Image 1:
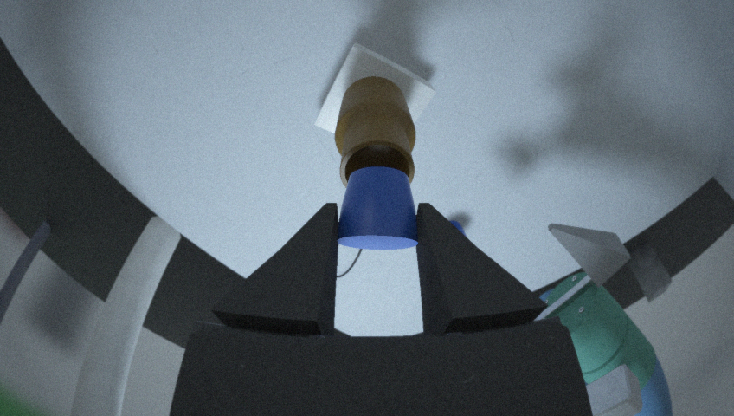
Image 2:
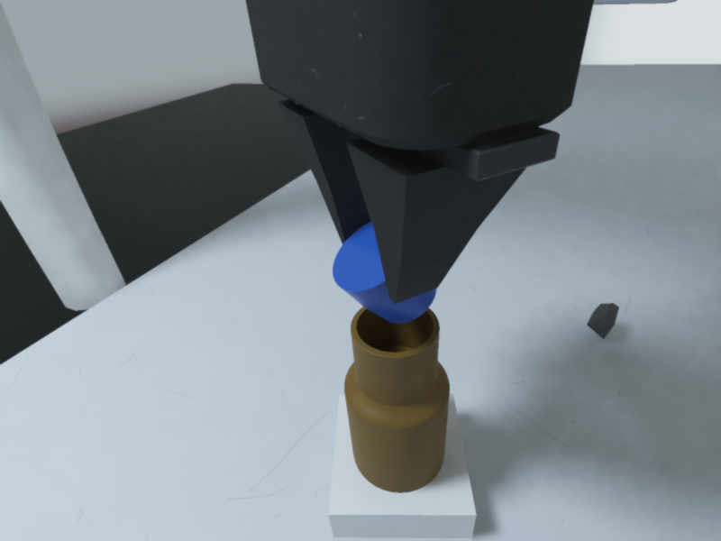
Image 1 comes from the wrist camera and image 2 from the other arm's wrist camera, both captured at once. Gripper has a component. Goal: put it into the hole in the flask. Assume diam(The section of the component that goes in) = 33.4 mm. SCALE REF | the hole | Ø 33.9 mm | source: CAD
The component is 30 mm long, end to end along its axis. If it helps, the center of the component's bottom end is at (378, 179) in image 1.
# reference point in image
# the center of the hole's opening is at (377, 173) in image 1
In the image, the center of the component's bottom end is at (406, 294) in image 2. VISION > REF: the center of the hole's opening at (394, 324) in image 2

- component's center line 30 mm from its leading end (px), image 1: (377, 243)
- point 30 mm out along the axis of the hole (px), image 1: (379, 213)
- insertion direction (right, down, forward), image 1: [0.00, -0.67, 0.74]
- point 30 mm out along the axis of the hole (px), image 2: (392, 268)
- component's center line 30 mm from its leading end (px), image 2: (370, 252)
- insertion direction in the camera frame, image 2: [0.07, 0.82, 0.57]
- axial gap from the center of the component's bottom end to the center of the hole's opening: 14 mm
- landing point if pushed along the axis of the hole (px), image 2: (406, 319)
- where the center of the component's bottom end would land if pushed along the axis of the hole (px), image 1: (378, 163)
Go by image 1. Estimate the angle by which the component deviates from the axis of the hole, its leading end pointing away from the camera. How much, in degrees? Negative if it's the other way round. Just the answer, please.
-30
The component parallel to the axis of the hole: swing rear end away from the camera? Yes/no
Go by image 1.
no
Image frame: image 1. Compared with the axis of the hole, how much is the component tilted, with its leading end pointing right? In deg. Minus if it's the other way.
+4
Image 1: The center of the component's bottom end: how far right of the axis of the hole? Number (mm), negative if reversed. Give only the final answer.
+1
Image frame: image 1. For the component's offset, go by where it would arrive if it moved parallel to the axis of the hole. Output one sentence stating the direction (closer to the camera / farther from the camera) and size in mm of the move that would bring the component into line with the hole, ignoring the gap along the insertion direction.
Move it 6 mm farther from the camera.
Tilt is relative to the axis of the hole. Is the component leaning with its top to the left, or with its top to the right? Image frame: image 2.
Top to the left
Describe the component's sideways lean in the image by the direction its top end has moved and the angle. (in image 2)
Left, 27°
